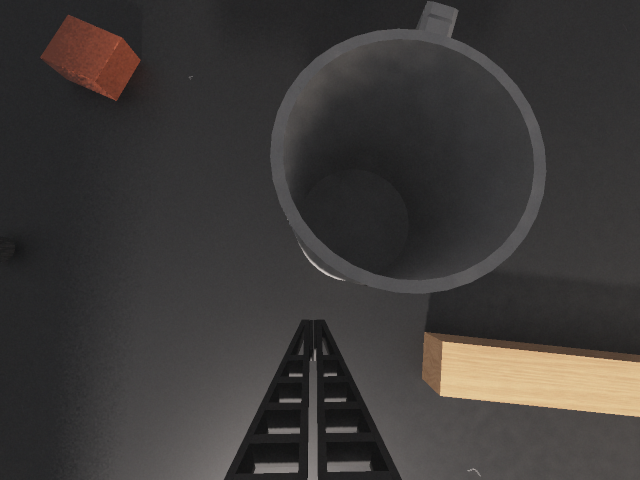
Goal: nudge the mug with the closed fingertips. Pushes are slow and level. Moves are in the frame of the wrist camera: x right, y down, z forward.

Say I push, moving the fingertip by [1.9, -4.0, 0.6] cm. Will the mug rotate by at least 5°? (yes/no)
no

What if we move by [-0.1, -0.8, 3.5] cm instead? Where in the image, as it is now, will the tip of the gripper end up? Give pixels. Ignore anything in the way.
[312, 291]

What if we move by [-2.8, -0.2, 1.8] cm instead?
[258, 311]
